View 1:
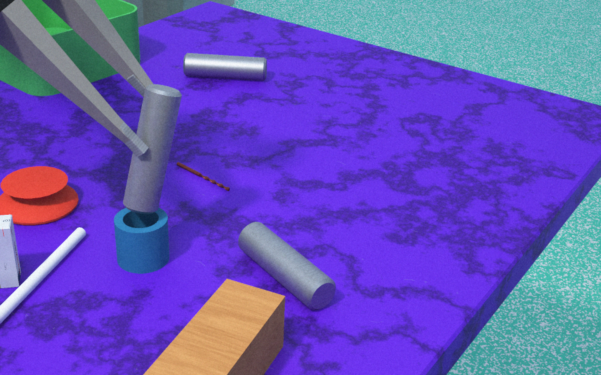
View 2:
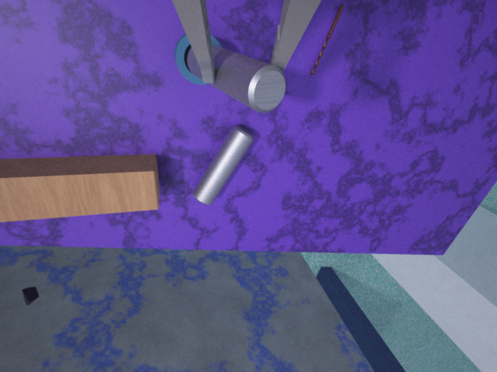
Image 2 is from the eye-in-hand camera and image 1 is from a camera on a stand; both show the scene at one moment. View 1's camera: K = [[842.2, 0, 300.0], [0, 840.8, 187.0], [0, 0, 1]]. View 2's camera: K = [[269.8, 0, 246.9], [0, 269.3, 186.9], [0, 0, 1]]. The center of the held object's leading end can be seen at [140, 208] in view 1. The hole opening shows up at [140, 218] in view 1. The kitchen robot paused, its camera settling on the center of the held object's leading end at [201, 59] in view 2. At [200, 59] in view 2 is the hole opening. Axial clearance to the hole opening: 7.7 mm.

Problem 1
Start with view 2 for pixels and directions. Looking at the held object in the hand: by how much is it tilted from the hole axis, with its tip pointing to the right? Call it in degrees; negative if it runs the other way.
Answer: -17
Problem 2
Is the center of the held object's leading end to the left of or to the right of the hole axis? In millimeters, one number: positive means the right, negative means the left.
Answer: 0
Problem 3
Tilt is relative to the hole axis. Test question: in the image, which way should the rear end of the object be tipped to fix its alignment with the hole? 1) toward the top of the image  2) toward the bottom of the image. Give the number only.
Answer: 1
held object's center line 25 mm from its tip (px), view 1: [147, 172]
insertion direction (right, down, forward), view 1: [-0.04, 0.86, 0.50]
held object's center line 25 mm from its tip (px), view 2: [218, 67]
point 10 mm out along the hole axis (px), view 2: [202, 60]
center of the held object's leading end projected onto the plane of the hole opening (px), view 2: [200, 59]
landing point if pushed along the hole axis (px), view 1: [140, 218]
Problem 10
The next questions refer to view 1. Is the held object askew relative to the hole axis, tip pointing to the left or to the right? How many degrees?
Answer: 14° left
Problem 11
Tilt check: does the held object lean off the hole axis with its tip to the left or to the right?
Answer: left
